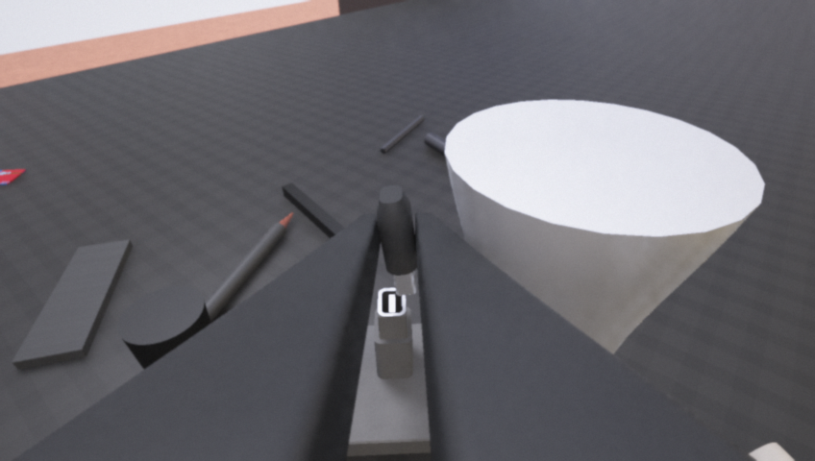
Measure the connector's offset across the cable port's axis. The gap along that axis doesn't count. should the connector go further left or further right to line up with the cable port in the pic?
further left

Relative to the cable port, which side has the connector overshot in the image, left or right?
Right

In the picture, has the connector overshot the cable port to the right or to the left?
It has overshot to the right.

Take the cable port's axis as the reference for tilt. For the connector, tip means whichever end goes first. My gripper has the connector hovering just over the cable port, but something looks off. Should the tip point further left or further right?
Further left.
